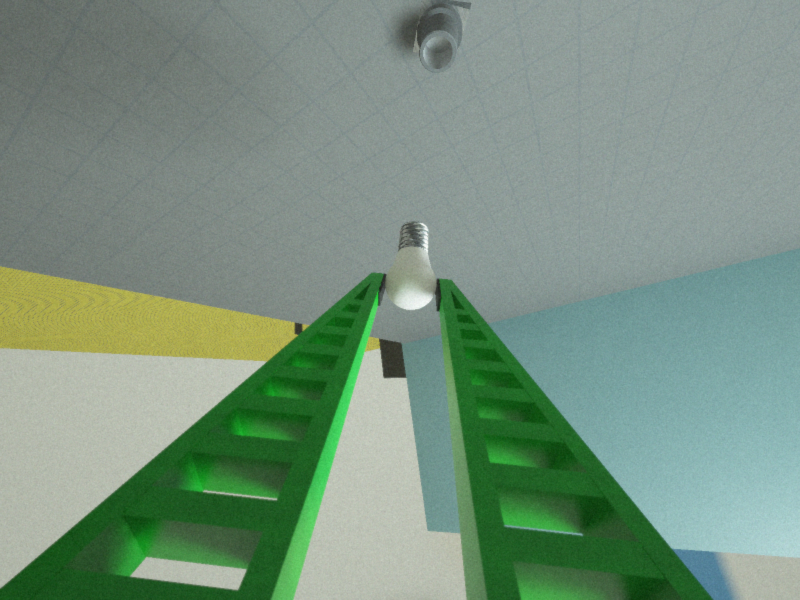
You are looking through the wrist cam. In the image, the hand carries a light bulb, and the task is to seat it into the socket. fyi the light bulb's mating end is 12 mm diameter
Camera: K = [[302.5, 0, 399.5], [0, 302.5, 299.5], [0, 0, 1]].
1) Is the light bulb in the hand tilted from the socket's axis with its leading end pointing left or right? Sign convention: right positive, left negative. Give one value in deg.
-1.4
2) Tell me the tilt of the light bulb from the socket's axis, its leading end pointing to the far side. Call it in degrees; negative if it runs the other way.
+1.3
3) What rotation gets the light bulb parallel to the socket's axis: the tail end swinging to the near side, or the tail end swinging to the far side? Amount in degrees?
far side, 1.3 degrees
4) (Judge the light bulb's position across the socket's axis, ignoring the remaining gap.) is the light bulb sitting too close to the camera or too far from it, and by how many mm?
too far from the camera, 14.6 mm
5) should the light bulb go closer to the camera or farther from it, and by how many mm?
closer to the camera, 14.6 mm
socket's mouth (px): (437, 53)
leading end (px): (414, 229)
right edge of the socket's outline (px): (452, 54)
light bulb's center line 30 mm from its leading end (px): (409, 297)
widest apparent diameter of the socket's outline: 33 px
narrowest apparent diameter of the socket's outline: 29 px
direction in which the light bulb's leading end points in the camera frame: [0.07, -0.92, 0.37]
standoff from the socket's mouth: 86.6 mm
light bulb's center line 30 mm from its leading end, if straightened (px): (407, 297)
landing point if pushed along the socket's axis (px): (428, 85)
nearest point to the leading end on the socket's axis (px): (425, 206)
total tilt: 1.9 degrees
